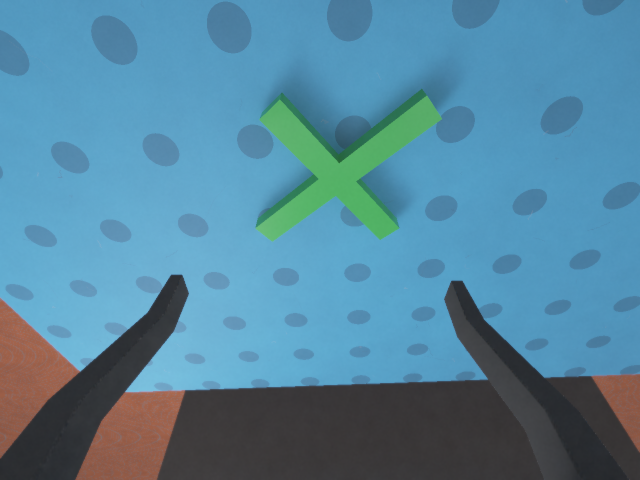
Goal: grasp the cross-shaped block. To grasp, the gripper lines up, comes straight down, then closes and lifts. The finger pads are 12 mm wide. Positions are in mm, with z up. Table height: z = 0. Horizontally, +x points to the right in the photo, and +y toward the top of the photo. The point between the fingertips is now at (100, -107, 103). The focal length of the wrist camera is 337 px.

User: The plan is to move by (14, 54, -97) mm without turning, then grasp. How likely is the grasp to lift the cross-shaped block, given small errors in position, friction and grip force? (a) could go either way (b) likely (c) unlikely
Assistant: c
